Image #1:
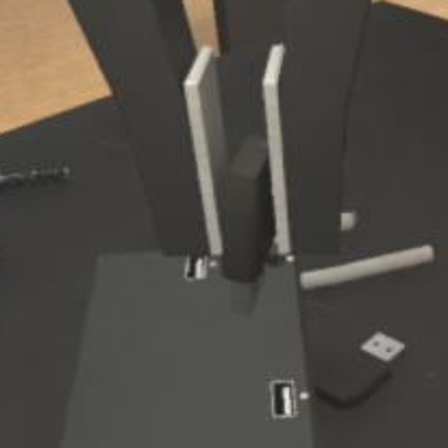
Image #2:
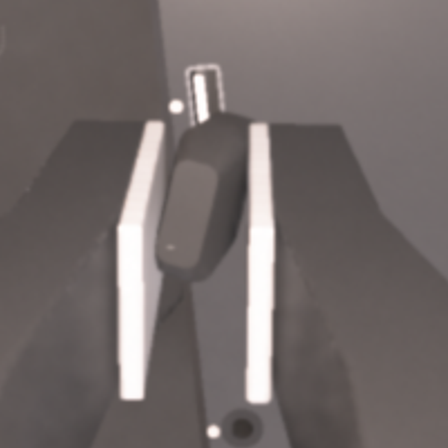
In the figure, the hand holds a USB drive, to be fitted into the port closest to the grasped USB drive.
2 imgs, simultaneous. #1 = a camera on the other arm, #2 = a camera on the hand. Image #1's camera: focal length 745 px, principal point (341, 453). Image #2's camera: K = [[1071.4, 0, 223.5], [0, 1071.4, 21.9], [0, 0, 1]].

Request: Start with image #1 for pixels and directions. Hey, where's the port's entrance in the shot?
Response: (283, 398)
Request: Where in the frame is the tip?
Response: (248, 295)
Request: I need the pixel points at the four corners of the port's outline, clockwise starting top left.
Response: (272, 382), (291, 381), (294, 414), (274, 416)
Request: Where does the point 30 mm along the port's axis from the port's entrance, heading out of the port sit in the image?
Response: (273, 299)
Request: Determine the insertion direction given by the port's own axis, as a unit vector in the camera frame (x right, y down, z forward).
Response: [0.02, 0.68, 0.74]
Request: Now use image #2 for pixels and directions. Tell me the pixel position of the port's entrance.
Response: (206, 103)
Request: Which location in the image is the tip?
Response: (235, 166)
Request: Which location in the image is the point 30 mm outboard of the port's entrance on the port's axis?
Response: (197, 157)
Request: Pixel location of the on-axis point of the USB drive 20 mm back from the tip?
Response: (211, 190)
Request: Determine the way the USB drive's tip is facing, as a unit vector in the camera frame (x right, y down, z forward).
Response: [0.17, -0.02, 0.99]
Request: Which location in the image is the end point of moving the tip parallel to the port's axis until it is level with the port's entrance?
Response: (238, 110)
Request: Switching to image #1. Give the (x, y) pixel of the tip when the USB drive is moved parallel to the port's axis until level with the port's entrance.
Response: (261, 395)
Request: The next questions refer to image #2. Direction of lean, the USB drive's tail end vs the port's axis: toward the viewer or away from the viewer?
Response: Toward
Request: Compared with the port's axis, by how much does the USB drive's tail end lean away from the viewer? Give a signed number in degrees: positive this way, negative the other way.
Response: -9
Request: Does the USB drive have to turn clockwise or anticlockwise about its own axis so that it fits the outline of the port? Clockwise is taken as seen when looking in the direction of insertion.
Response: Anticlockwise
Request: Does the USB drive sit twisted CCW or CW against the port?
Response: It sits twisted 19° CW.
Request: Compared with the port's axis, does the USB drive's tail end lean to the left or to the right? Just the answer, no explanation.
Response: Left
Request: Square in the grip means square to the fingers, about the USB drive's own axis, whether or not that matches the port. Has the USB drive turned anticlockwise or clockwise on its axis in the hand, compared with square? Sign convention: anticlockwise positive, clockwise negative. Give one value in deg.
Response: -13
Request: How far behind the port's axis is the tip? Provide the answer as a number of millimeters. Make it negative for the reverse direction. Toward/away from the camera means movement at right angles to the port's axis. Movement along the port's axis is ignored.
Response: 0.6
